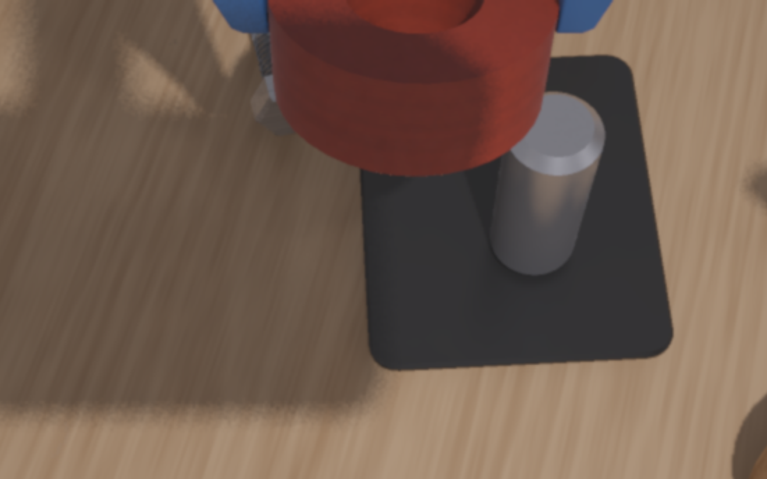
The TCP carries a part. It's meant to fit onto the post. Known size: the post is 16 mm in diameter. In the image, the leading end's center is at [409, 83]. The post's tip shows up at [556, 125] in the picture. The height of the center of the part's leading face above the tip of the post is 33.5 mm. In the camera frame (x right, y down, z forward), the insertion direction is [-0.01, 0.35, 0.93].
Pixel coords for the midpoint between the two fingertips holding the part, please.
[412, 19]
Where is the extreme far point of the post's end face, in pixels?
[560, 94]
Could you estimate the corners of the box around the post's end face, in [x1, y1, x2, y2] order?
[519, 94, 594, 157]
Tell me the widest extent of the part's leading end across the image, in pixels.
269
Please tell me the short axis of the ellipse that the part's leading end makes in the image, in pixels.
175
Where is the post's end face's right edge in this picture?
[594, 129]
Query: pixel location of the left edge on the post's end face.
[519, 121]
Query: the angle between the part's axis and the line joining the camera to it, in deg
51.6
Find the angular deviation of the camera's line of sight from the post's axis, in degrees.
36.7
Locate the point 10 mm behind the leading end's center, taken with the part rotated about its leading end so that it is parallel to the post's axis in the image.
[409, 29]
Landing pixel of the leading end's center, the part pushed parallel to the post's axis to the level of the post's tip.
[406, 223]
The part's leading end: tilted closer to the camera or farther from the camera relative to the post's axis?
closer
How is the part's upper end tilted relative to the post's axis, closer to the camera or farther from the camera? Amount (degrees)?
13.8° farther
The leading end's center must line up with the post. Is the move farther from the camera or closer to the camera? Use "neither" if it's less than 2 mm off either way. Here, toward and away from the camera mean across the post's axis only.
farther
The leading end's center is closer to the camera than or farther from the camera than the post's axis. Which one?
closer
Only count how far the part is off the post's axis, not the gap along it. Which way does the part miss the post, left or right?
left
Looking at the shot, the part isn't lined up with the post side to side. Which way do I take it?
Right
